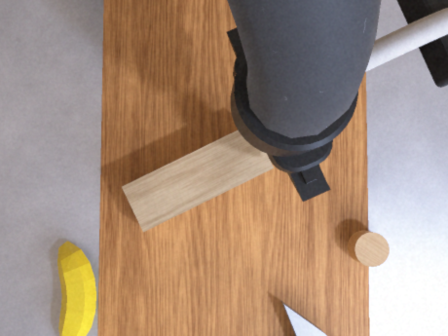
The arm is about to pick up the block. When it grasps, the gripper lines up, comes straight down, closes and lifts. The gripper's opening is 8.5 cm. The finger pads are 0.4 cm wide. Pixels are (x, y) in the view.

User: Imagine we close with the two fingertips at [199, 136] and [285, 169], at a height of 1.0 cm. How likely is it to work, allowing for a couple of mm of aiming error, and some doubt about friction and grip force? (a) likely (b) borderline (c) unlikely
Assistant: b
